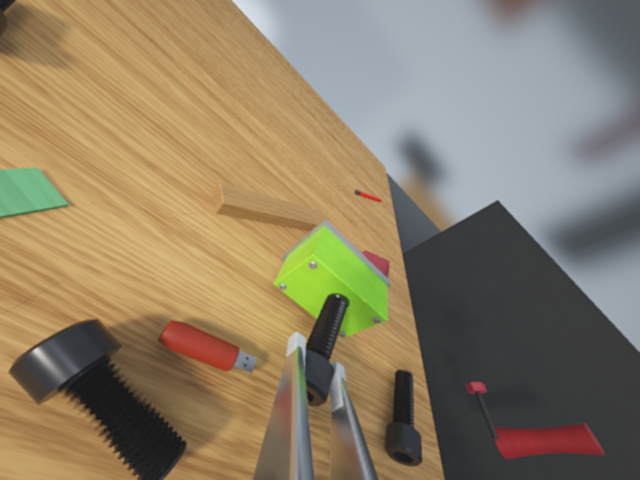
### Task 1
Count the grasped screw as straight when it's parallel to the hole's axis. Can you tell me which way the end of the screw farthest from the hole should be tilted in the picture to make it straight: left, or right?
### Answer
Right

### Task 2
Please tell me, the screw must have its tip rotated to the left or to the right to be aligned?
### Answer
To the left.

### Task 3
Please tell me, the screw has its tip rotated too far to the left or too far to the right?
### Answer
Too far to the right.
